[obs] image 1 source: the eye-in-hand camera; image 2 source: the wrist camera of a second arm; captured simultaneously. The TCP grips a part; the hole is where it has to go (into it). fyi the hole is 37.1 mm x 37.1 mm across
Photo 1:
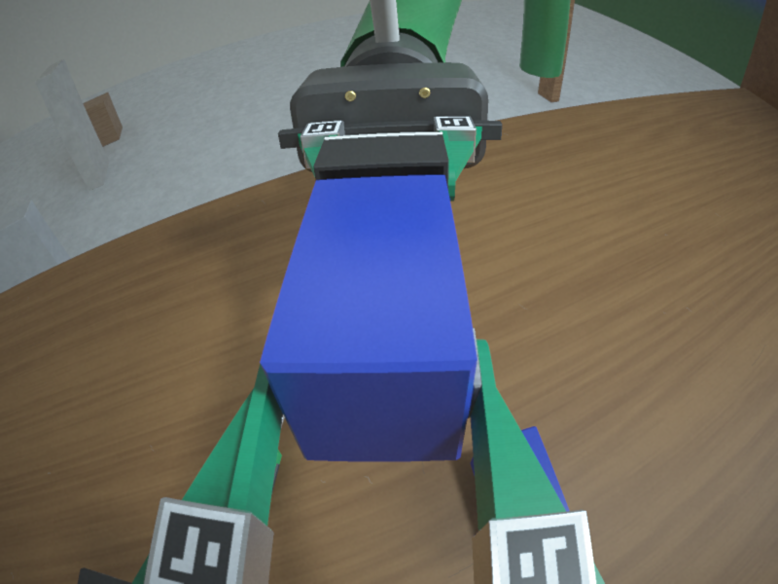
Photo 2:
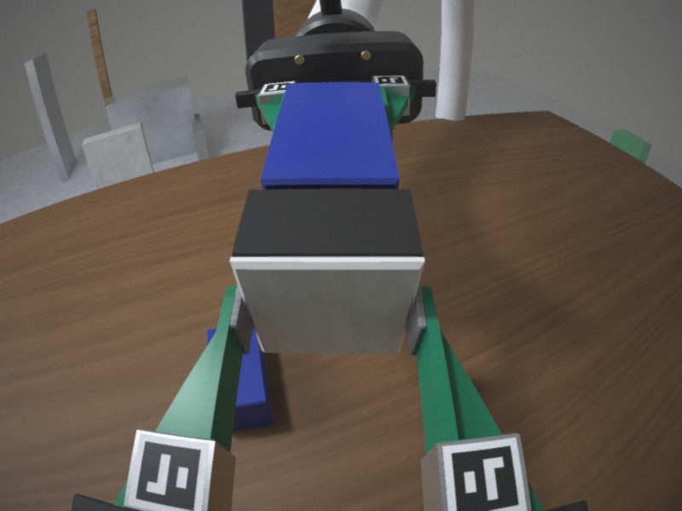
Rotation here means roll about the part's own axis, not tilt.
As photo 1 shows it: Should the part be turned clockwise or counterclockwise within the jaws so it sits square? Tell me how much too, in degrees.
4° clockwise
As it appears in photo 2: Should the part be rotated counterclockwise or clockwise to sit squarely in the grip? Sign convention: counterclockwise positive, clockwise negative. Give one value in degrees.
4
